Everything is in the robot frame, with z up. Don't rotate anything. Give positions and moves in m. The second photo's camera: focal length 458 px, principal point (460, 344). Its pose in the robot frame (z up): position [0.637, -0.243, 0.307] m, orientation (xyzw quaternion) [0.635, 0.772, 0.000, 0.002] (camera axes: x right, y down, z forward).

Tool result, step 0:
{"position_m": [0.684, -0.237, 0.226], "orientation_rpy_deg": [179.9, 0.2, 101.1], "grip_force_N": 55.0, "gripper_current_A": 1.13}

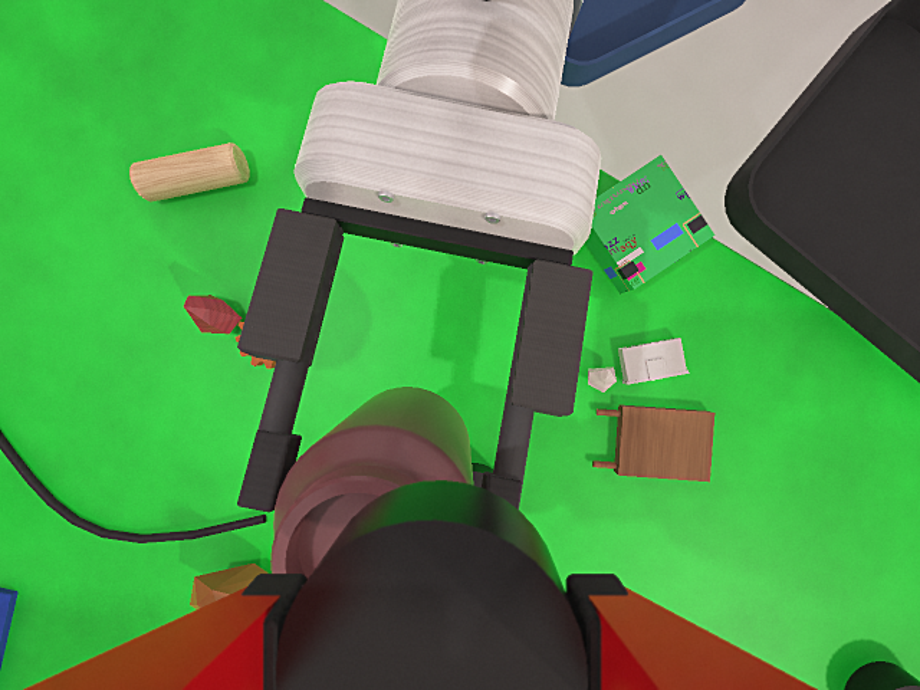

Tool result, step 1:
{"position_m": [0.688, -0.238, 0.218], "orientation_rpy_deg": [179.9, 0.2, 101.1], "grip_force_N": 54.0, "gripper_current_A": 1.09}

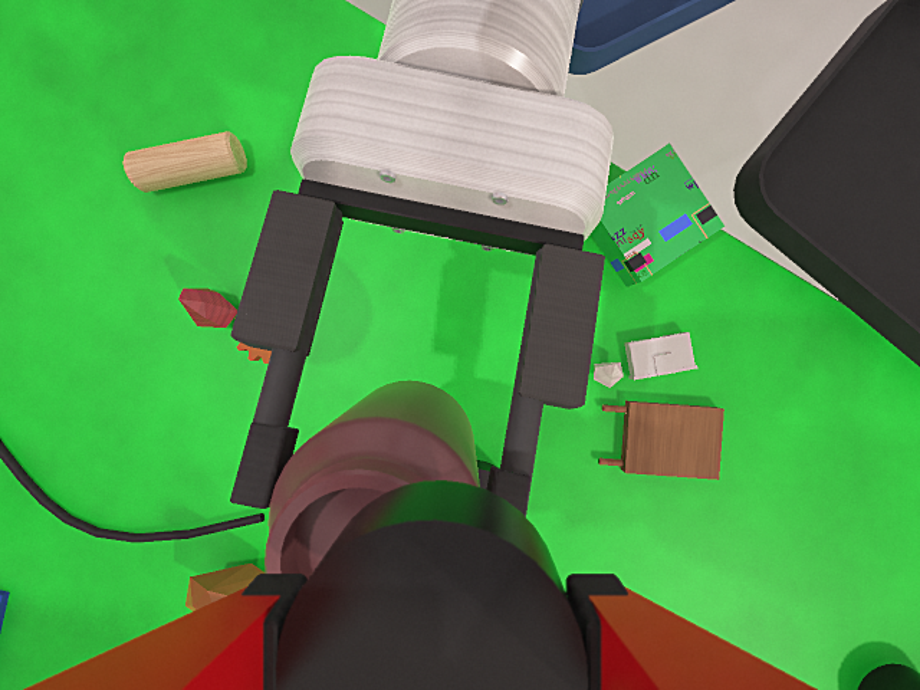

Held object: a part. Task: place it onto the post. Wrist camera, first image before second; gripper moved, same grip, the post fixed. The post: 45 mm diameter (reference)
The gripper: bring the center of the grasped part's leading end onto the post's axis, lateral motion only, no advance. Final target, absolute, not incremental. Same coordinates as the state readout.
[0.691, -0.258, 0.218]

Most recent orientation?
[179.9, 0.2, 101.1]
